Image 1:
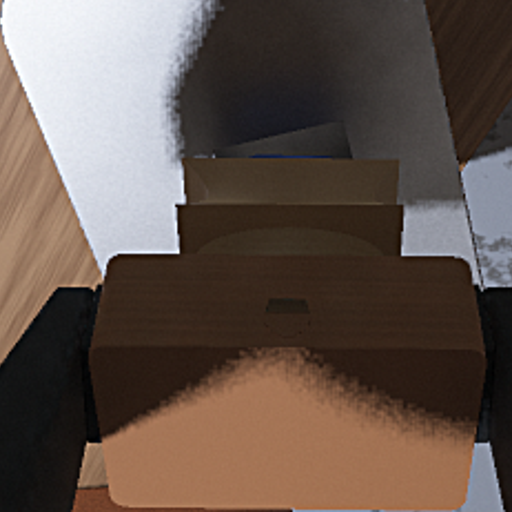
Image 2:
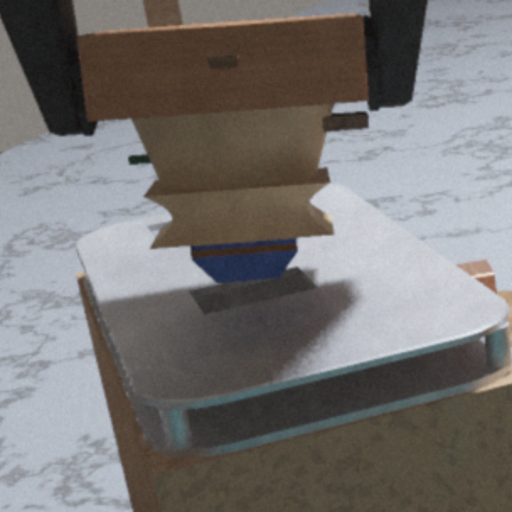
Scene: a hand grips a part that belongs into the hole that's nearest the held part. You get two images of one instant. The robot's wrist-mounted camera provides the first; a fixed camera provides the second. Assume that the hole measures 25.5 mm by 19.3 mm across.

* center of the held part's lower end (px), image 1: (291, 174)
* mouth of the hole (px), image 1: (289, 174)
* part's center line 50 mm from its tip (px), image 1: (287, 415)
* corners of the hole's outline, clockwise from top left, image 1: (213, 150), (342, 119), (363, 197), (238, 226)
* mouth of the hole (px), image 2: (252, 289)
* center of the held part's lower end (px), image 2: (248, 276)
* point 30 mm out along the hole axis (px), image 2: (227, 156)
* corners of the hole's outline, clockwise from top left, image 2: (188, 291), (297, 266), (318, 288), (204, 314)
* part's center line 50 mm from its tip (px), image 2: (225, 38)
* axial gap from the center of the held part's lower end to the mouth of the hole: 4.1 mm
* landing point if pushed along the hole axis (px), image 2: (251, 294)
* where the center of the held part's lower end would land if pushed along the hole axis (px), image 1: (289, 160)

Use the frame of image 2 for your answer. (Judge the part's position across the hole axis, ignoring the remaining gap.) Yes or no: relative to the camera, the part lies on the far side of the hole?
No

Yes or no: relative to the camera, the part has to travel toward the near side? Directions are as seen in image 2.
No

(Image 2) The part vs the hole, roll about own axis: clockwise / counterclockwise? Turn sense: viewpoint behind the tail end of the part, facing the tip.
clockwise

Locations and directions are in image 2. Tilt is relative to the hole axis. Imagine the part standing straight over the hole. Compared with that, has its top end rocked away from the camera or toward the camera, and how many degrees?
Away from the camera, 6 degrees.

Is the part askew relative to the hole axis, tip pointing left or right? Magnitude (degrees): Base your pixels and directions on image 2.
left, 5°

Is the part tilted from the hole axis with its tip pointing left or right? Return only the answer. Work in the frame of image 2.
left

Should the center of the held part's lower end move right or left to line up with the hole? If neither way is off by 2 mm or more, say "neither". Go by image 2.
neither
